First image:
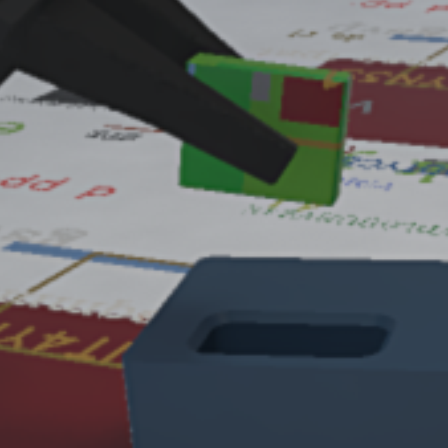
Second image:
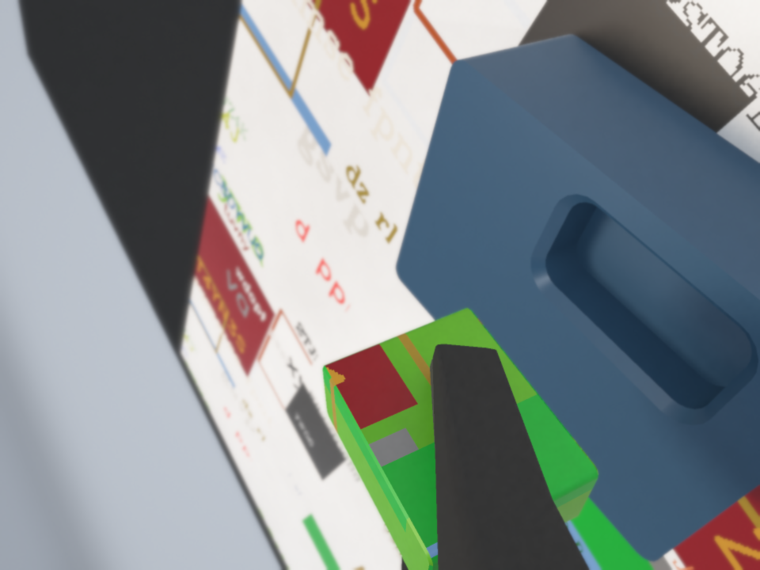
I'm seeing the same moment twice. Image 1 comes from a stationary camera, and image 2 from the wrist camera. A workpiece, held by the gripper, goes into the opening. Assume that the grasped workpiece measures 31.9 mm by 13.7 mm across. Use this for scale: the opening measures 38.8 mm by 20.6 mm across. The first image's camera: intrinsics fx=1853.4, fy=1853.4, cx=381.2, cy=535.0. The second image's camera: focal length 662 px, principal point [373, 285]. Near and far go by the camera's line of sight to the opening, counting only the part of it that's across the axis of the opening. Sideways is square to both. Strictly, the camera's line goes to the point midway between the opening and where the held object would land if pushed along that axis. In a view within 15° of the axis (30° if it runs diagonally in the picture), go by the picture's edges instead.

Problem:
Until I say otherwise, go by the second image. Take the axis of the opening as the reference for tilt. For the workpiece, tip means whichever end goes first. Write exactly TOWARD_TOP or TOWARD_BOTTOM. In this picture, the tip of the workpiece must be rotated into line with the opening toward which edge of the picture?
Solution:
TOWARD_TOP
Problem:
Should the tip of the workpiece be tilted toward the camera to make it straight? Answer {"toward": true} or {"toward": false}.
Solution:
{"toward": false}
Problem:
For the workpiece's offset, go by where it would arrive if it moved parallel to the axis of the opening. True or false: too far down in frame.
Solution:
True
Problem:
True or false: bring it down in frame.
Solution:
False
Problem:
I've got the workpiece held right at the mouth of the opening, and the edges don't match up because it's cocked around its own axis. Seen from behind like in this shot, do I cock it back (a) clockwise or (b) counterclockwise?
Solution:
a
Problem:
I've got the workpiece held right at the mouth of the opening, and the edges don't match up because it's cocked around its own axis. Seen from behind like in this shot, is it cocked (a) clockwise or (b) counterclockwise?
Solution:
b
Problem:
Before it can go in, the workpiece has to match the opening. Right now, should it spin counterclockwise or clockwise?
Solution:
clockwise
